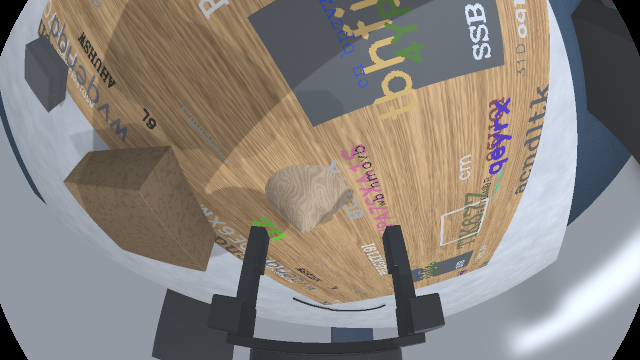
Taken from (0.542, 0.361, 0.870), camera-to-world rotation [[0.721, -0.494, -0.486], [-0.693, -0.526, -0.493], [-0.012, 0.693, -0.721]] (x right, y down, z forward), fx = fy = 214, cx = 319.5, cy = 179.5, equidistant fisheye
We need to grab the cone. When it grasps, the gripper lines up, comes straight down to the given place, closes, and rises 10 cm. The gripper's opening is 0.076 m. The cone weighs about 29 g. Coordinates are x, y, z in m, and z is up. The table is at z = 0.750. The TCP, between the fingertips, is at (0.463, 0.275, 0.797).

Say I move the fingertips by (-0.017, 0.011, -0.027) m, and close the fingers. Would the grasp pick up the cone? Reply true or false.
false

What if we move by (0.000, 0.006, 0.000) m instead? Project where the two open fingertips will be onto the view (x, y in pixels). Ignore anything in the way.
(260, 228) and (379, 228)

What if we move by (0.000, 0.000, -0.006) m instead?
(269, 224) and (382, 223)
